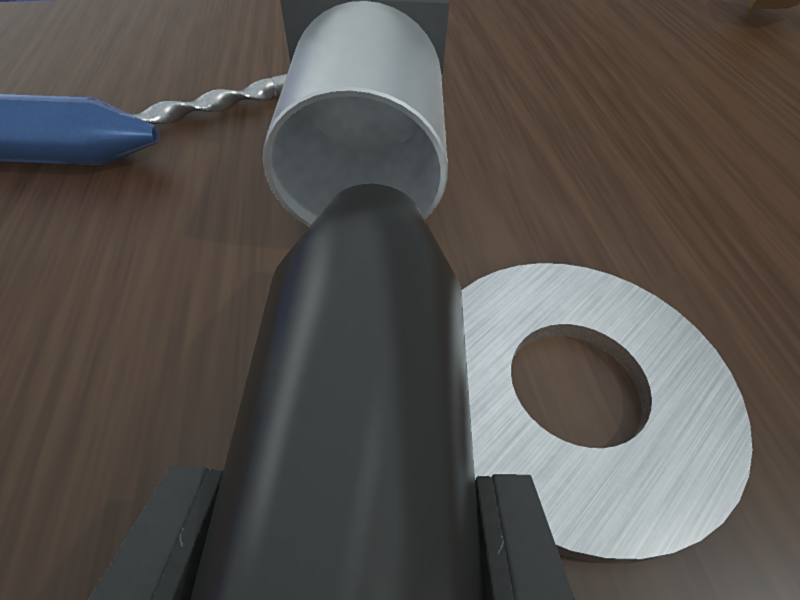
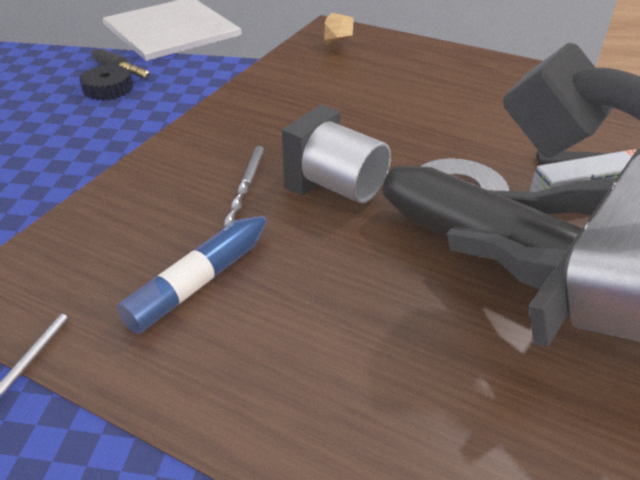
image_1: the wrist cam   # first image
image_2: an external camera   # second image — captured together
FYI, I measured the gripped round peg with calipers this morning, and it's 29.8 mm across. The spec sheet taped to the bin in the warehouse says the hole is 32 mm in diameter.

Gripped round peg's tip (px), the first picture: [373, 223]
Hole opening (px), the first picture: [355, 177]
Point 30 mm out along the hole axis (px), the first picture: [340, 302]
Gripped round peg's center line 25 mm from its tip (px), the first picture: [363, 338]
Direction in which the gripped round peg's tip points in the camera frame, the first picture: [0.03, -0.79, 0.61]
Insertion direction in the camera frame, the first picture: [0.02, -0.79, 0.61]
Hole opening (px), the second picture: [373, 173]
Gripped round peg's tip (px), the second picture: [391, 181]
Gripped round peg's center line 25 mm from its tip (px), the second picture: [432, 198]
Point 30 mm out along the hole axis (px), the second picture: [422, 194]
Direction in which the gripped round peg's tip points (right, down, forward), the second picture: [-0.79, -0.41, 0.46]
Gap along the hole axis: 9 mm
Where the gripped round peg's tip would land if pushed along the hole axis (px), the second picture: [377, 175]
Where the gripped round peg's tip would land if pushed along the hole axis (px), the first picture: [376, 190]
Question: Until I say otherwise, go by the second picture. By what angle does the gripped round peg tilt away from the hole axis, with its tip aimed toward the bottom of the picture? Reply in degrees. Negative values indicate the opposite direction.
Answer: 0
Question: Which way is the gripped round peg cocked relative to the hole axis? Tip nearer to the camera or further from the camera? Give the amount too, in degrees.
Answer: 0 degrees
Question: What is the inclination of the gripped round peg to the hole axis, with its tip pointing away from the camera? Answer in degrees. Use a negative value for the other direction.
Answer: 0
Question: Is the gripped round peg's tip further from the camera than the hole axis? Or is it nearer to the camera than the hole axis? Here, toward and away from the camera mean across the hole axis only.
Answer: Further
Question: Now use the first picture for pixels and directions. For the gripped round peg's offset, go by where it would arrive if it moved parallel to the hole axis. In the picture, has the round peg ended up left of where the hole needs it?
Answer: No
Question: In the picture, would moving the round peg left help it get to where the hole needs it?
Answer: Yes
